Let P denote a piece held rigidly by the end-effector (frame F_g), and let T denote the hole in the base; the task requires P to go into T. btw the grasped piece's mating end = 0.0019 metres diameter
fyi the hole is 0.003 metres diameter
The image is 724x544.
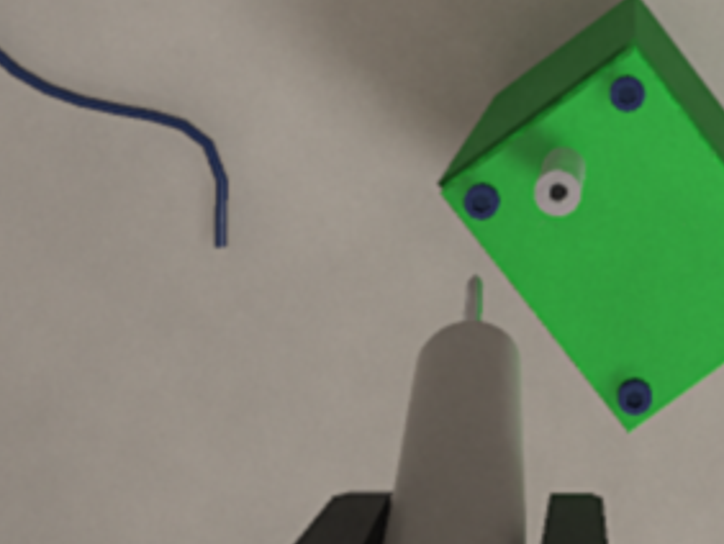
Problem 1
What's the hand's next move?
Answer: Tilt the piece's tail end 8° left, pivoting on its tip. Move the piece 0.72 cm right and 0.34 cm to the far side. Then guide it straight in.

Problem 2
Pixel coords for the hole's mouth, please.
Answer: (557, 193)

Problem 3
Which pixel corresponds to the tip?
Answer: (475, 274)

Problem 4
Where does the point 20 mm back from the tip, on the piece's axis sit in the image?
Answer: (468, 368)

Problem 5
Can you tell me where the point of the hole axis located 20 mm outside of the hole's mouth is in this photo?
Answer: (546, 239)

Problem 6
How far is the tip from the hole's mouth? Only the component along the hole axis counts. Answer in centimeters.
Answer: 4.50 cm

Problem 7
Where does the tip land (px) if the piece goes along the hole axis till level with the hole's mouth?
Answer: (522, 160)
